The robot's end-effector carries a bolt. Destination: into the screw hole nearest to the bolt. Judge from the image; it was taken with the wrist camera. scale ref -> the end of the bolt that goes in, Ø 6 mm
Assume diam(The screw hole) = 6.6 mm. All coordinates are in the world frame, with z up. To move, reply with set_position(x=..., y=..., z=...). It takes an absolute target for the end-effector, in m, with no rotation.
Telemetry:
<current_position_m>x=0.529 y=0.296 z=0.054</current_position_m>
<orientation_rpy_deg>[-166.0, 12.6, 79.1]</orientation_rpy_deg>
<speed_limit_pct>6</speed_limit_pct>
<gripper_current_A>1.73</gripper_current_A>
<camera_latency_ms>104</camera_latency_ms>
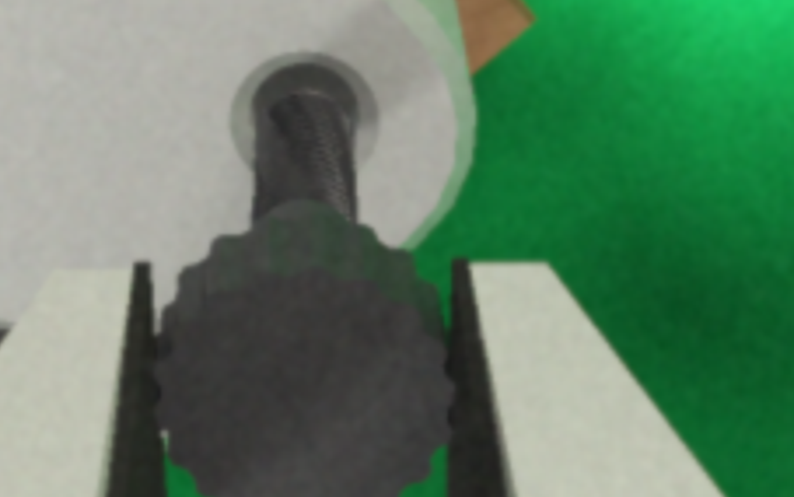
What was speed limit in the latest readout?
6%

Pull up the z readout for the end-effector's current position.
0.054
